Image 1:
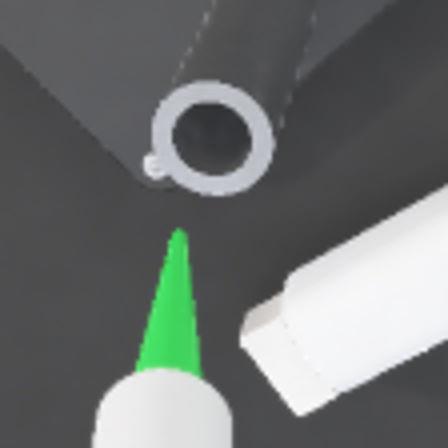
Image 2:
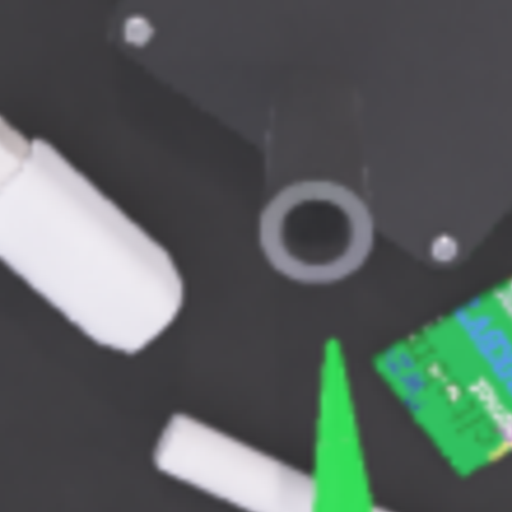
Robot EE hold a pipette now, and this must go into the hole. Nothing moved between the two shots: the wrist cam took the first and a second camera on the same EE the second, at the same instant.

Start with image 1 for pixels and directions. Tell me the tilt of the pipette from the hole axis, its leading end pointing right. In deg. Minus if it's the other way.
-8
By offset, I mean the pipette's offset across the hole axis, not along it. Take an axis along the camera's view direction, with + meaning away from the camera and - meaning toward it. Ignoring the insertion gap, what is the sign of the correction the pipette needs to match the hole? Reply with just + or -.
+
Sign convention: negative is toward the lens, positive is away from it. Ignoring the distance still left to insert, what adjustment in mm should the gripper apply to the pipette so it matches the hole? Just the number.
1.9
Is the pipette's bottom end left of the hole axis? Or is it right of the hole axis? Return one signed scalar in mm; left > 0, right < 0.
-0.7
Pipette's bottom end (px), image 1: [179, 236]
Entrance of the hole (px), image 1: [211, 139]
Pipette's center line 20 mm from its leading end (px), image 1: [171, 342]
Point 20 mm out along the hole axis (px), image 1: [180, 215]
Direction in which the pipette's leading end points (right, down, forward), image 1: [0.08, -0.29, 0.95]
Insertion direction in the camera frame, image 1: [0.23, -0.28, 0.93]
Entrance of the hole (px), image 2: [316, 232]
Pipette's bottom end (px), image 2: [332, 345]
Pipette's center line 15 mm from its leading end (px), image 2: [337, 435]
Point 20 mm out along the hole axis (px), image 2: [317, 305]
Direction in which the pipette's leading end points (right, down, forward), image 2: [-0.11, -0.50, 0.86]
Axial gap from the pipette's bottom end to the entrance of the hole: 27.5 mm
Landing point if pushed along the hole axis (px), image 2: [329, 240]
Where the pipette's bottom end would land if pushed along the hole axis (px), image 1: [222, 128]
